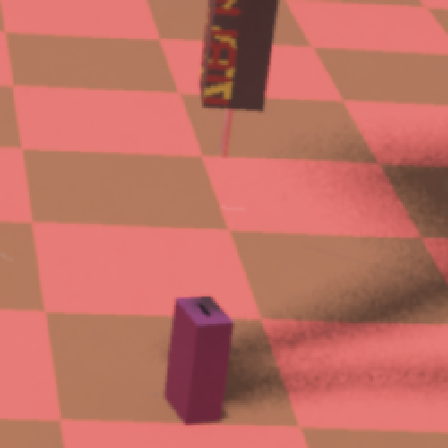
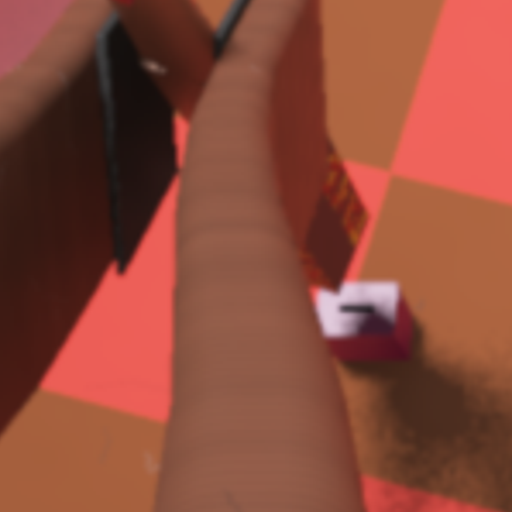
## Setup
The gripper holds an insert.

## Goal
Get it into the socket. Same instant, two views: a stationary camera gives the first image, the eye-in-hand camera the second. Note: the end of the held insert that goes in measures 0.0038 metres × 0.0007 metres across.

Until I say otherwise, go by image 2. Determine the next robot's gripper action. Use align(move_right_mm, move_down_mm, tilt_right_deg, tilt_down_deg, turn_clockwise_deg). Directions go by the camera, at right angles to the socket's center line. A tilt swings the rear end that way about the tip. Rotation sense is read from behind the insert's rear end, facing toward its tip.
align(0.0, 0.0, 0, 0, -18)

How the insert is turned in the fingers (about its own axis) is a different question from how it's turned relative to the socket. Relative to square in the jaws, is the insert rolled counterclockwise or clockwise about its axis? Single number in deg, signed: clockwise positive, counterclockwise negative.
+18
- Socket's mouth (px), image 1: (204, 310)
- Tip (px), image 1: (223, 152)
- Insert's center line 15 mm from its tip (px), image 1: (237, 41)
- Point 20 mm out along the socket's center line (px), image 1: (221, 174)
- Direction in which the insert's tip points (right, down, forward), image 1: [-0.07, 0.86, 0.50]
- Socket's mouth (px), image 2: (356, 309)
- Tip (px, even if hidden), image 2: (323, 259)
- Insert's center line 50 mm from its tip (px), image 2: (217, 99)
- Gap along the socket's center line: 23.0 mm
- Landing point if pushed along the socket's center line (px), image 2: (356, 309)
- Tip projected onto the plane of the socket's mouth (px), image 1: (204, 310)
